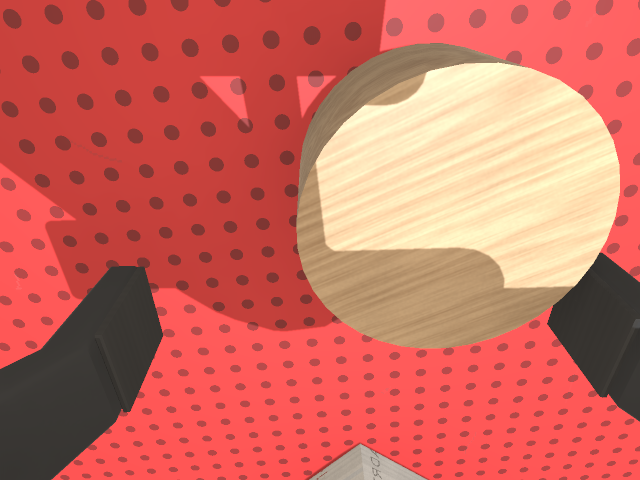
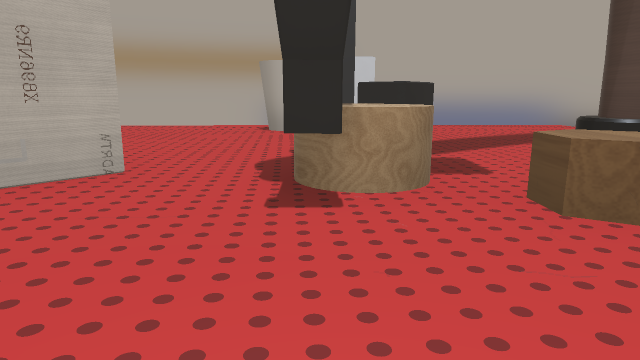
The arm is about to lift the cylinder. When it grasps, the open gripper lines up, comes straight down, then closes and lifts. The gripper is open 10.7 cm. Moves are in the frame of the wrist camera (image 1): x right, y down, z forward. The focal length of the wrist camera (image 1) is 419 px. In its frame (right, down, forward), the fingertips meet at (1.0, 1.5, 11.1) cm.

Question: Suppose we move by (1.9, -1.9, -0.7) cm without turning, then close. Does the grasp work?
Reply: Yes.

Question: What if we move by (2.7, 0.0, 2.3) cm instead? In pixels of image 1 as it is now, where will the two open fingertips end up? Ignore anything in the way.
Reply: (269, 291) and (601, 281)

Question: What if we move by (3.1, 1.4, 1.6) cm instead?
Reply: (279, 340) and (630, 329)
